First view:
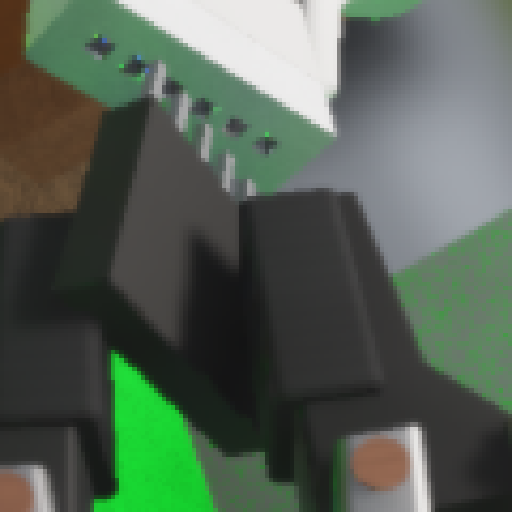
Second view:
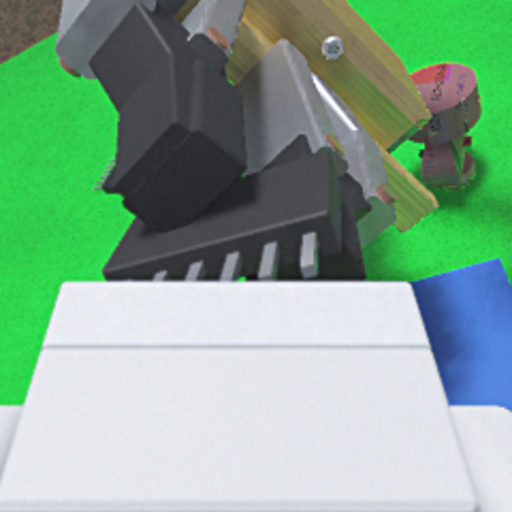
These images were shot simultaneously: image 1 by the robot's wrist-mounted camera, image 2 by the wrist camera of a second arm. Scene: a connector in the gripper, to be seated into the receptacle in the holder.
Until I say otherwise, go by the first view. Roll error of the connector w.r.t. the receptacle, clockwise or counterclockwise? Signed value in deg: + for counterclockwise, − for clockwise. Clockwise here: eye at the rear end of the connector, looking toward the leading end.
-19.9

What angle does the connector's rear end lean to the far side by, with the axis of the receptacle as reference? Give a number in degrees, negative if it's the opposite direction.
1.4

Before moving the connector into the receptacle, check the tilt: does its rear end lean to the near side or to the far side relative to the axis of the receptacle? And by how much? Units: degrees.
1.4° to the far side

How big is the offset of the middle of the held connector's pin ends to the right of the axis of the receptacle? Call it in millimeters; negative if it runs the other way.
2.7

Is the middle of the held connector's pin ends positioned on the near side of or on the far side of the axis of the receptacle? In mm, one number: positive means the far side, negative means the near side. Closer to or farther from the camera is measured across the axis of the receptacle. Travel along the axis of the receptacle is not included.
2.5

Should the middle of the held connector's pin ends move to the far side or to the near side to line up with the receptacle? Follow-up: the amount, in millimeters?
2.5 mm to the near side

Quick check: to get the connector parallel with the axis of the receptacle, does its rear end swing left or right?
Right

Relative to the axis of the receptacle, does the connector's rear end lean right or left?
Left

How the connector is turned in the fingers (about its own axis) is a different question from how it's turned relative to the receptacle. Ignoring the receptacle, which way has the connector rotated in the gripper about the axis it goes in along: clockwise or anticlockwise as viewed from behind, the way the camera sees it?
anticlockwise

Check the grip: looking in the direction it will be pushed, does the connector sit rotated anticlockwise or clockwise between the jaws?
It sits rotated anticlockwise between the jaws.
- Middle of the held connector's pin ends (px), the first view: (214,142)
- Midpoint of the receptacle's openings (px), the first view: (186,99)
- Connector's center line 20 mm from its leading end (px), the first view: (191,279)
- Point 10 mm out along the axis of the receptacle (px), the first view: (192,157)
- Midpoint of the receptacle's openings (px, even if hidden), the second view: (236,326)
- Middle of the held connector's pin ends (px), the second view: (206,296)
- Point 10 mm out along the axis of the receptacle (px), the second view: (236,273)
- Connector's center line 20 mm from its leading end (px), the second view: (228,227)
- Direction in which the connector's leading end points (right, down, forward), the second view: [-0.12, 0.48, -0.87]
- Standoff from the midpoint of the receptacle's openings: 5.2 mm
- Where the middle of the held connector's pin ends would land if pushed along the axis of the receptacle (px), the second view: (204,325)
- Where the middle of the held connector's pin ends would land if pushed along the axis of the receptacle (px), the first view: (210,112)

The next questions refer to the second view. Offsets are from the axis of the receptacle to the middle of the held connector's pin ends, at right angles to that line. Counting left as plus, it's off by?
3.6 mm
